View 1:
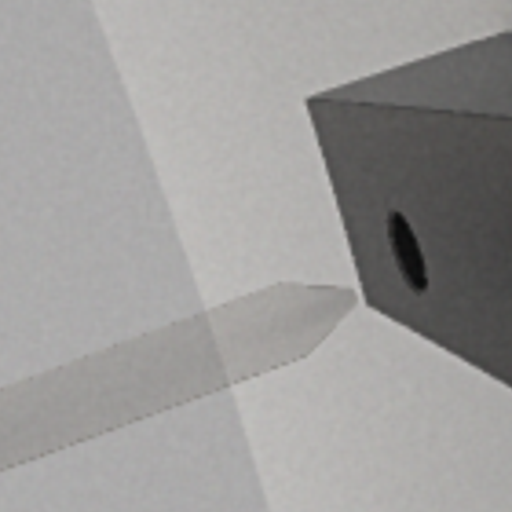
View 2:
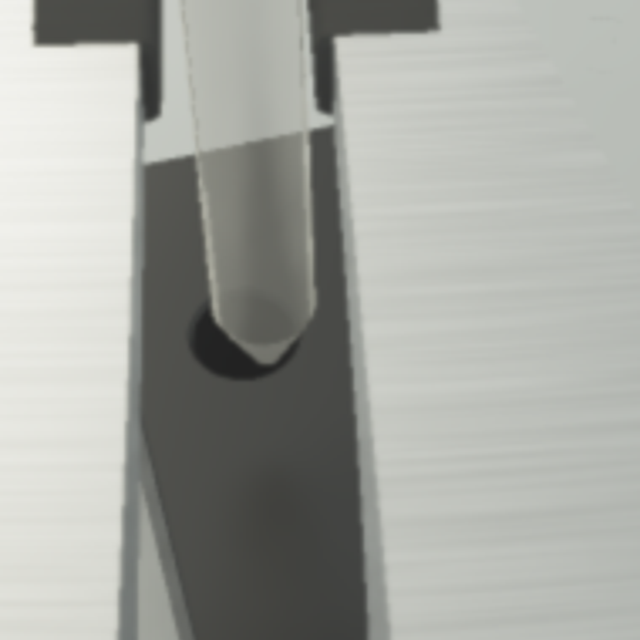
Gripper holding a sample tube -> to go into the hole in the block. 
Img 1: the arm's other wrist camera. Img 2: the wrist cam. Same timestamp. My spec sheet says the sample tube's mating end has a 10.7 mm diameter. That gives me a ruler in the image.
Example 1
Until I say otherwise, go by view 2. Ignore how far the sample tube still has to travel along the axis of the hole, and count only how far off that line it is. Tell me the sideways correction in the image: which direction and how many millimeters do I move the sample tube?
Left, 2.5 mm

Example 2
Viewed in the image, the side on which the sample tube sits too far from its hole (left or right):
Right

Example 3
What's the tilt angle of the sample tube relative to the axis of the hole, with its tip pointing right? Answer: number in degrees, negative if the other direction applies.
1

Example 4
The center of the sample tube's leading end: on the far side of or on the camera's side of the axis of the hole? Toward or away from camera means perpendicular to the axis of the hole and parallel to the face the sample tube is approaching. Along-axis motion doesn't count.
Camera's side

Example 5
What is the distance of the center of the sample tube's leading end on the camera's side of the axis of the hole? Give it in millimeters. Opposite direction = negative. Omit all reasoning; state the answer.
12.1
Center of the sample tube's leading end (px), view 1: (354, 296)
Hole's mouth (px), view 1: (406, 252)
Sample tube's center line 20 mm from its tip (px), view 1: (222, 346)
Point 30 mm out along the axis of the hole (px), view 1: (223, 318)
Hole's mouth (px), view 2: (244, 333)
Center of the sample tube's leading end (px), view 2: (267, 354)
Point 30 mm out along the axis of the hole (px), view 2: (235, 174)
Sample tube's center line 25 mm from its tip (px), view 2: (257, 213)
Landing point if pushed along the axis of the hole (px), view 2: (269, 417)
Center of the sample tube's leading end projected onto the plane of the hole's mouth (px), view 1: (438, 265)

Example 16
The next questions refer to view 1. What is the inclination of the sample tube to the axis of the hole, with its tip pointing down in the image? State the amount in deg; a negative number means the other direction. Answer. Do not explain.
-1
